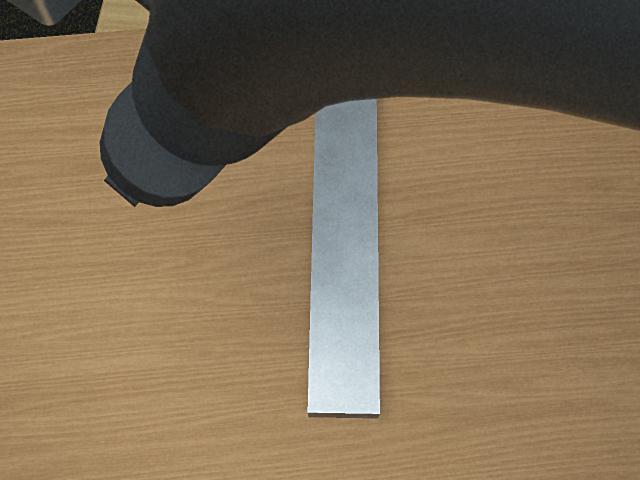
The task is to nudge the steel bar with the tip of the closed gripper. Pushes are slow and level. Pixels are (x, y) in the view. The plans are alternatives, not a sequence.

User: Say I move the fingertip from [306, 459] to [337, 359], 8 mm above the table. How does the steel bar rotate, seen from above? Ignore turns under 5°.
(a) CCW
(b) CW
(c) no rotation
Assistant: c

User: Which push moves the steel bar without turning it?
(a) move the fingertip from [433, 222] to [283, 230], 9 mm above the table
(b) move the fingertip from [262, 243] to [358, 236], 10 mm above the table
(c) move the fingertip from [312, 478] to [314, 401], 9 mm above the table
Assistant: (c)

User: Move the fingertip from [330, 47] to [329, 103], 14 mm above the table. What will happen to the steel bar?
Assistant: It slides along with almost no turn.
